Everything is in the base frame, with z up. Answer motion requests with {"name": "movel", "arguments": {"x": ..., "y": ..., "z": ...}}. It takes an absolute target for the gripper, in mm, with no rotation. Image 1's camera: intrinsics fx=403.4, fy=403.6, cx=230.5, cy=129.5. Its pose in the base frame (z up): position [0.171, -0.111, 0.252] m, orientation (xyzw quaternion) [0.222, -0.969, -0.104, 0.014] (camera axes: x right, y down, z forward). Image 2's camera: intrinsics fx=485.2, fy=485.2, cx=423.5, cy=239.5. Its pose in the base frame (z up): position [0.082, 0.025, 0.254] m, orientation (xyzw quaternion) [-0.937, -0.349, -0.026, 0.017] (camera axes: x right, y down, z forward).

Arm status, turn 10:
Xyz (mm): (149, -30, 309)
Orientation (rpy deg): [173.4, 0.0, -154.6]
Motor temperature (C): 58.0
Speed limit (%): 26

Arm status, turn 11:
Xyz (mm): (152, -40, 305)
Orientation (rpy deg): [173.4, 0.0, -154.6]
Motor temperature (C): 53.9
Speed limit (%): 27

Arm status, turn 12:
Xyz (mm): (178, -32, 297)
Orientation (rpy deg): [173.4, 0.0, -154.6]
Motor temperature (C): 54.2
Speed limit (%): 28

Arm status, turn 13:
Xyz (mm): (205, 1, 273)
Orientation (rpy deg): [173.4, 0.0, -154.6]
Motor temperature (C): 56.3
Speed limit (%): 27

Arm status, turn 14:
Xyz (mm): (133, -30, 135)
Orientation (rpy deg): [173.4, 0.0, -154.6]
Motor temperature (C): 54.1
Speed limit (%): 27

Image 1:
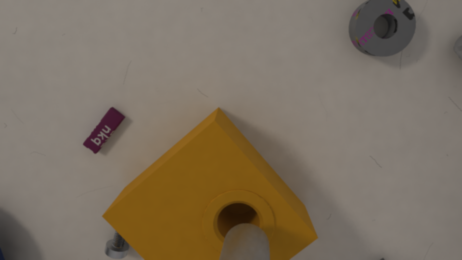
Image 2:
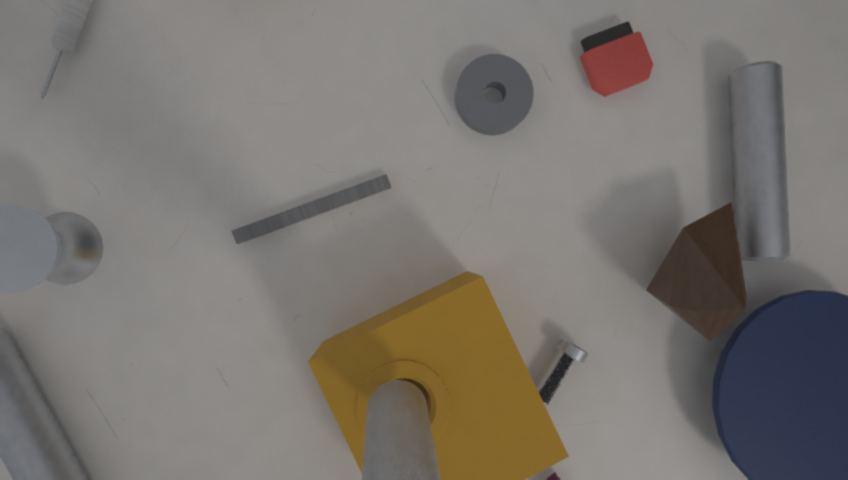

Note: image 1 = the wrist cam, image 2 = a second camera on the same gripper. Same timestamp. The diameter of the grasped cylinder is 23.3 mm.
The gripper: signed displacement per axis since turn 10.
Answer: (-16, 0, -174)
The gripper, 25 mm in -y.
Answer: {"name": "movel", "arguments": {"x": 133, "y": -55, "z": 135}}
